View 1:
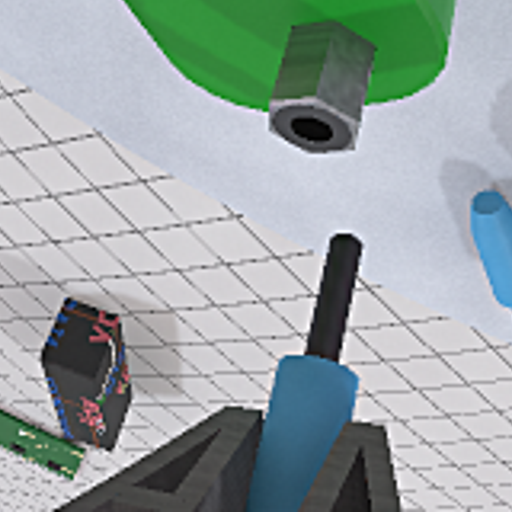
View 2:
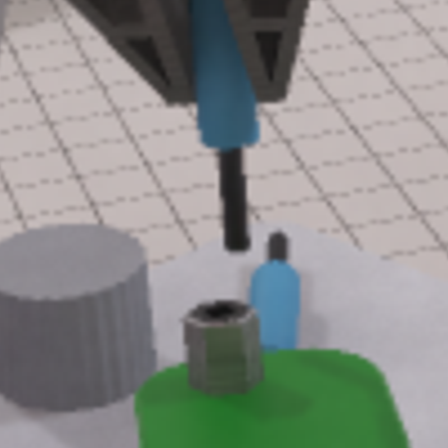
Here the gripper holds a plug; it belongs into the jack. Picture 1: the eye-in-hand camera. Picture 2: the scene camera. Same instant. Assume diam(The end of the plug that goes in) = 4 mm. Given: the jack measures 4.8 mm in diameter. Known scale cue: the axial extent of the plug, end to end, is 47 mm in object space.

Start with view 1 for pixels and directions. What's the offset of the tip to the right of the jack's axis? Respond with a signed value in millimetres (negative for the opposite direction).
6.6
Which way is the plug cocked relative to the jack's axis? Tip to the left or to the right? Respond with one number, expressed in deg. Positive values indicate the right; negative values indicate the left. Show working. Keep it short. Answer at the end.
Tip at (347, 238)
30 mm back along its center line: (298, 468)
If it were straight, that would be at (304, 469)
The difference has a component of 6.1 px to the left
At about 9.58 px/mm, that's 6.1 / 9.58 = 0.6 mm
Its back end leans asin(0.6 / 30) = 1° that way, so its tip points to the right
So: 1
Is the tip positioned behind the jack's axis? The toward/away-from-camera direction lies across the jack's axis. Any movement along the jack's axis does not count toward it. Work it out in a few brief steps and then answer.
View 1: tip at (347, 238), jack at (311, 129)
View 2: tip at (237, 250), jack at (219, 311)
Let g be the gap along the axis, d the offset away from view 1's camera, and s the offset to the right in view 1
s ≈ 6.6 mm
In view 1 it looks 11.9 mm out along the axis: 0.84 g + 0.55 d - 0.02 s = 11.9
In view 2 it looks 3.6 mm across the axis (right is positive): 0.5 d - 0.87 s = 3.6
Solving: g = 2.1 mm, d = 18.7 mm
So: yes
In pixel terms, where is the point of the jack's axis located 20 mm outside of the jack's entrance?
(272, 290)
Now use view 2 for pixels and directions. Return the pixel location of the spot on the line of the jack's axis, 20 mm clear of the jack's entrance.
(207, 183)
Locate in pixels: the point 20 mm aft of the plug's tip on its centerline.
(228, 126)
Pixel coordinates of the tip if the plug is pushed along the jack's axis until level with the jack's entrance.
(238, 264)
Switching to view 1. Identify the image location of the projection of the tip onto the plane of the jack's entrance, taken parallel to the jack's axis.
(350, 223)
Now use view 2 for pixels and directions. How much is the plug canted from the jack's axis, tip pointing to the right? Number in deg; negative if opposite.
-1
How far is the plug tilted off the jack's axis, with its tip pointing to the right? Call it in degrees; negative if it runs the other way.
-1
